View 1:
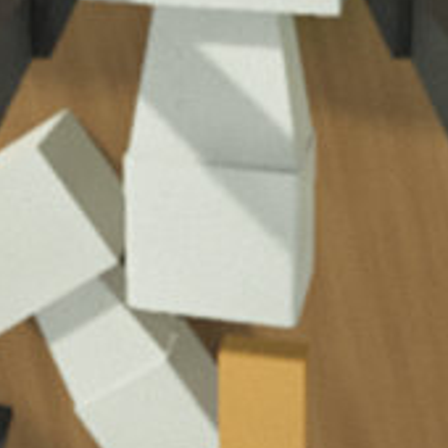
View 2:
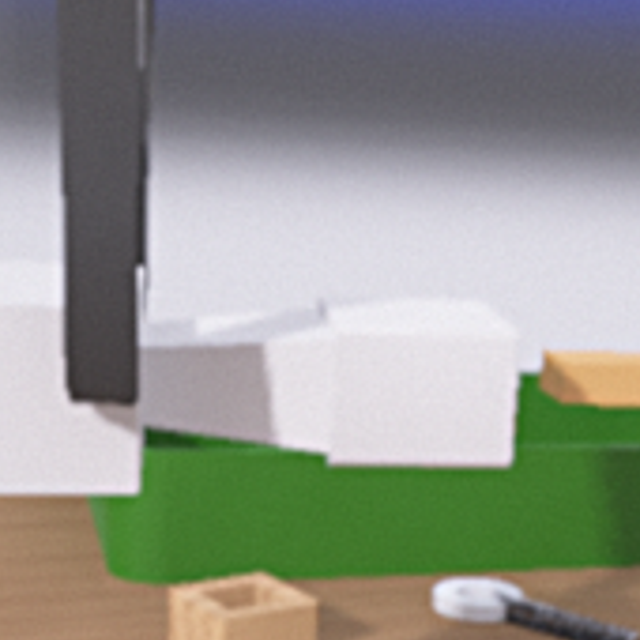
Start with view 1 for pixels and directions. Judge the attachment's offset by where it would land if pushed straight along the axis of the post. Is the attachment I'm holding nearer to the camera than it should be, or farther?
It's farther than it should be.
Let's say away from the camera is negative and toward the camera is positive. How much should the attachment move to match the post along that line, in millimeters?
+1 mm
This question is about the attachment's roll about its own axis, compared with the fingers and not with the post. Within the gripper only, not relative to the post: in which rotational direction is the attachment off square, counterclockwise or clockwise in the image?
Clockwise
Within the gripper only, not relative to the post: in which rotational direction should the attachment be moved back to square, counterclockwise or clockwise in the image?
Counterclockwise
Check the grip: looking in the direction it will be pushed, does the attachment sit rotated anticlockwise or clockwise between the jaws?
It sits rotated clockwise between the jaws.
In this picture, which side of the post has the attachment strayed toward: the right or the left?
It has strayed toward the left.
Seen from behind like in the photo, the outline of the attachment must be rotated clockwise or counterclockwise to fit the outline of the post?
counterclockwise
